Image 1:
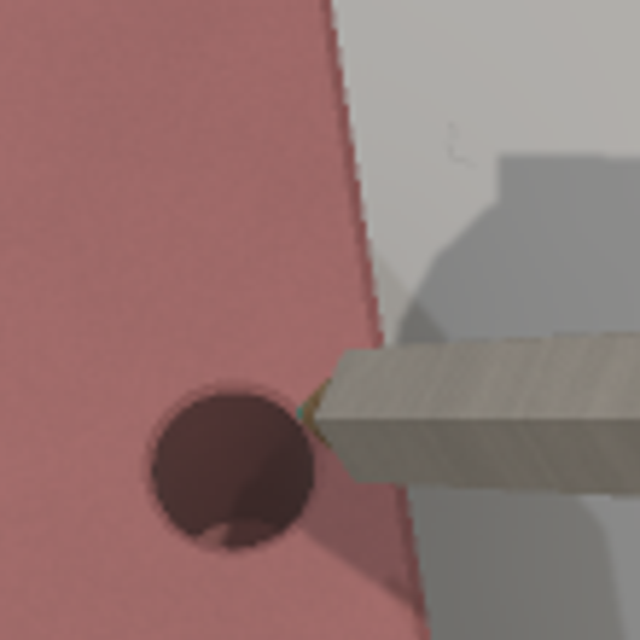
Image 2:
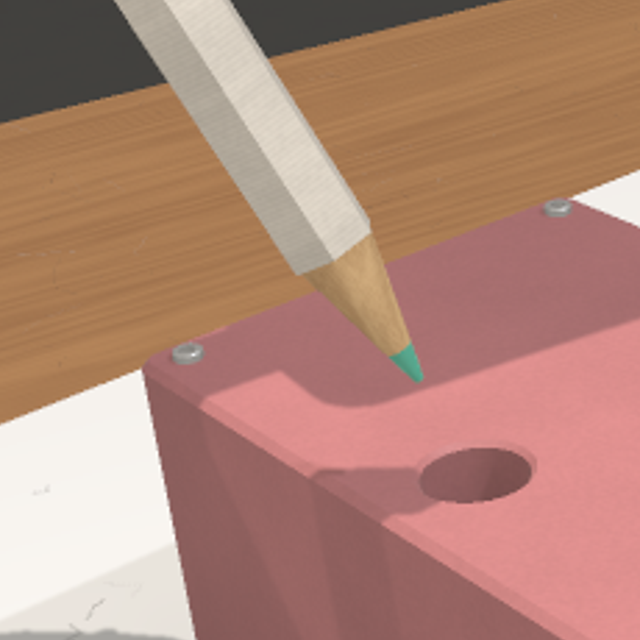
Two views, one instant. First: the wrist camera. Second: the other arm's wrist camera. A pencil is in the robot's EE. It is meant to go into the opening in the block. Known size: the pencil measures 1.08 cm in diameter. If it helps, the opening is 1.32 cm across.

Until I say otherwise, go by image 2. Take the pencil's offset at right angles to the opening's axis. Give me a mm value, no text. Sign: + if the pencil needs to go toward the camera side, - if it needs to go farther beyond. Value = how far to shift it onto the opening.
-2.5

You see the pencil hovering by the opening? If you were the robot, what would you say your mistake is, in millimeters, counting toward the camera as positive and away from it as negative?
+2.5 mm

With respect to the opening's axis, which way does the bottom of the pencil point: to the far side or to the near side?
near side

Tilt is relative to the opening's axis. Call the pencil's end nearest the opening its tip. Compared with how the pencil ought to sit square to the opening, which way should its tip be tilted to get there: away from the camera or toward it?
Away from the camera

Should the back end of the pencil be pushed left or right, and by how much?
Right, 25°

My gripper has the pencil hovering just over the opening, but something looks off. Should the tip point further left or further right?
Further left.
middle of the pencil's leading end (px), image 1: [302, 413]
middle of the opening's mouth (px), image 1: [233, 467]
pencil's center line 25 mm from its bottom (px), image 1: [419, 412]
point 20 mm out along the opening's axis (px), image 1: [226, 390]
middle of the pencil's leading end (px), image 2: [419, 380]
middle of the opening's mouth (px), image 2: [474, 470]
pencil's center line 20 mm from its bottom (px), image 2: [323, 232]
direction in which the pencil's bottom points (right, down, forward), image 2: [0.48, 0.79, 0.39]
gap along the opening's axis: 13.9 mm
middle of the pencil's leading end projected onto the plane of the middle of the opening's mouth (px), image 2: [433, 486]
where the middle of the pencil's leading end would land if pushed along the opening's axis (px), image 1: [303, 465]
